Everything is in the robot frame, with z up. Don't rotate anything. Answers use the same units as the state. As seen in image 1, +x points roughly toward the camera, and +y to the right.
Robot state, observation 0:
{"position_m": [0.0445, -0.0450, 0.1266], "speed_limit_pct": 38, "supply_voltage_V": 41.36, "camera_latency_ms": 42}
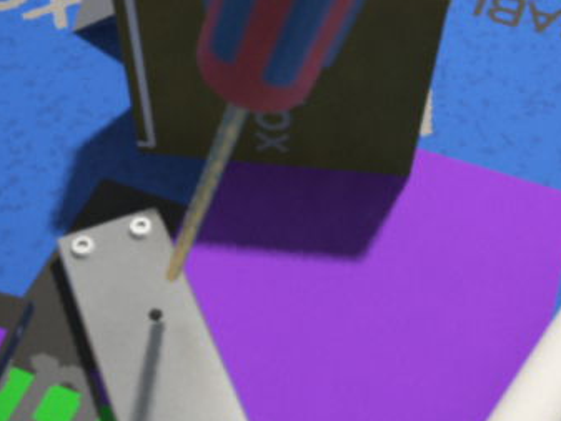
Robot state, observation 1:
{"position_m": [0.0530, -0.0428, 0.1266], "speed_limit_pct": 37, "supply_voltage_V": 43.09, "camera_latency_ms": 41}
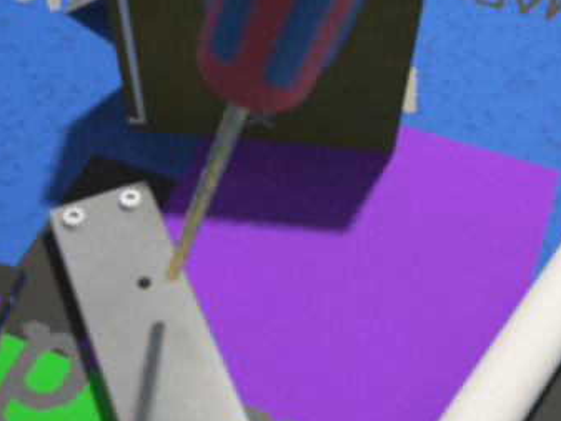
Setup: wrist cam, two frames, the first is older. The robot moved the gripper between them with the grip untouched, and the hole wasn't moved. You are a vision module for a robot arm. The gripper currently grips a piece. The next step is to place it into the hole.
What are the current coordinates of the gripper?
[0.0530, -0.0428, 0.1266]
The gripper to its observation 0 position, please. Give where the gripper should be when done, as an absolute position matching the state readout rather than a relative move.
[0.0445, -0.0450, 0.1266]
